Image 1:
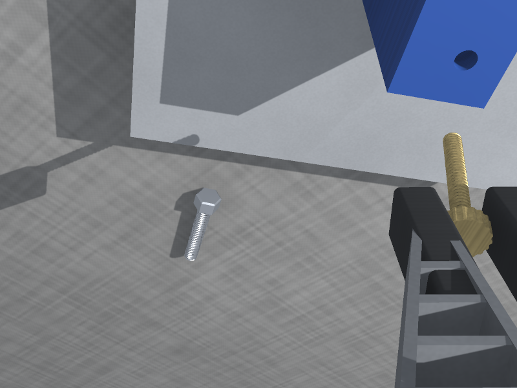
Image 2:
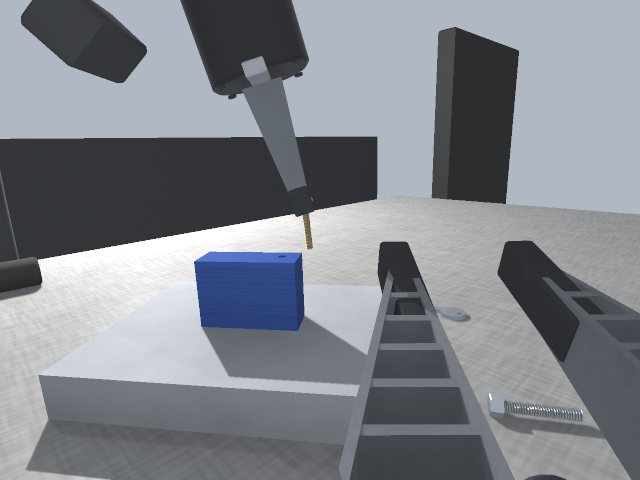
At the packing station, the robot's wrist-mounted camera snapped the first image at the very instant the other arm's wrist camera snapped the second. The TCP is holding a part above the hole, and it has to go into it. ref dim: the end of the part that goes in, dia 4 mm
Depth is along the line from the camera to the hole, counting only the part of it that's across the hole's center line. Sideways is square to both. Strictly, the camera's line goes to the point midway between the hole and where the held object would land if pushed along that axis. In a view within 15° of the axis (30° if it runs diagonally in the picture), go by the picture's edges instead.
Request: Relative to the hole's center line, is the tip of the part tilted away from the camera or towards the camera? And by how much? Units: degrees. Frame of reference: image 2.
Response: 10° away
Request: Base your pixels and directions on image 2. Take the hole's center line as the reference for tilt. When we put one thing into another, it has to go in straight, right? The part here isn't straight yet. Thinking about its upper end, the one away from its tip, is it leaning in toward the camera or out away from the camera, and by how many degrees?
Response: In toward the camera, 10 degrees.
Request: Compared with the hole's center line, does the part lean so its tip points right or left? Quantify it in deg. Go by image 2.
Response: 5° right
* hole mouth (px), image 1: (465, 60)
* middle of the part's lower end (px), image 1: (452, 139)
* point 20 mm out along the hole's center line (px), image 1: (494, 120)
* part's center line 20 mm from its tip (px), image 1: (459, 198)
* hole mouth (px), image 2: (282, 256)
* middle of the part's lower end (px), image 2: (309, 248)
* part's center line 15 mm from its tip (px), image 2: (307, 225)
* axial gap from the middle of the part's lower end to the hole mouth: 4.5 mm
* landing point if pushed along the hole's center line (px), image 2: (310, 255)
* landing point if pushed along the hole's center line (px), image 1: (447, 126)
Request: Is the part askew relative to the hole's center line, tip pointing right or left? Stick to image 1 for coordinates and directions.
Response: right
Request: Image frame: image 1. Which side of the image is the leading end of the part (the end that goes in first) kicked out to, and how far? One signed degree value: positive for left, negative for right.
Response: -7°
